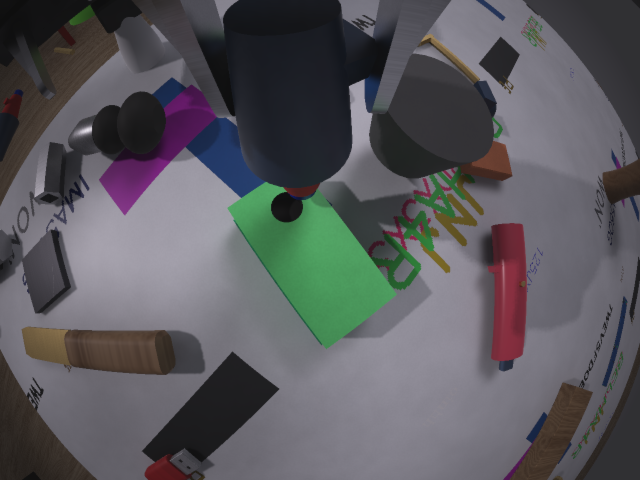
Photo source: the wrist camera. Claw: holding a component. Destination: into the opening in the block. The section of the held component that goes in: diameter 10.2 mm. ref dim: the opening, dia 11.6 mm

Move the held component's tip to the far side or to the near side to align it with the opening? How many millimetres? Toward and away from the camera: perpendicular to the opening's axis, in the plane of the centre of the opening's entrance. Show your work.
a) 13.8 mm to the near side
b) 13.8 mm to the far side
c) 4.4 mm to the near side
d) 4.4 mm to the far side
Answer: Leading end at [302, 186], opening at [286, 206]
Gap along the axis ≈ 7.1 mm
Pushed straight in, it lands at [301, 194]
Its miss has a component of 11.4 px to the far side
Scale that way ≈ 2.6 px/mm
Offset = 11.4 / 2.6 = 4.4 mm
Answer: c
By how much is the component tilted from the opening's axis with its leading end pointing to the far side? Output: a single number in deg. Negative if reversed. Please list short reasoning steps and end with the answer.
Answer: Leading end at [302, 186]
50 mm back along its center line: [288, 72]
If it were straight, that would be at [304, 75]
The difference has a component of 3.3 px to the far side
At about 3.72 px/mm, that's 3.3 / 3.72 = 0.9 mm
Its back end leans asin(0.9 / 50) = 1° that way, so its leading end points to the near side
Answer: -1
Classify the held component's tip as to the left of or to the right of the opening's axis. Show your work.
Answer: Leading end at [302, 186], opening at [286, 206]
Gap along the axis ≈ 7.1 mm
Pushed straight in, it lands at [301, 194]
Its miss has a component of 15.9 px right
Scale that way ≈ 2.77 px/mm
Offset = 15.9 / 2.77 = 5.7 mm
Answer: Right
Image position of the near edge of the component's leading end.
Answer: [303, 200]
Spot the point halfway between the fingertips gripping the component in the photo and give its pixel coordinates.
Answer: [301, 102]
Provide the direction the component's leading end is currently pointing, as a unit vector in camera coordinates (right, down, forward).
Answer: [0.00, 0.20, 0.98]
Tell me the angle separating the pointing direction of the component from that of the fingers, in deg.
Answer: 0
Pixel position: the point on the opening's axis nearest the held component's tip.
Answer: [285, 200]
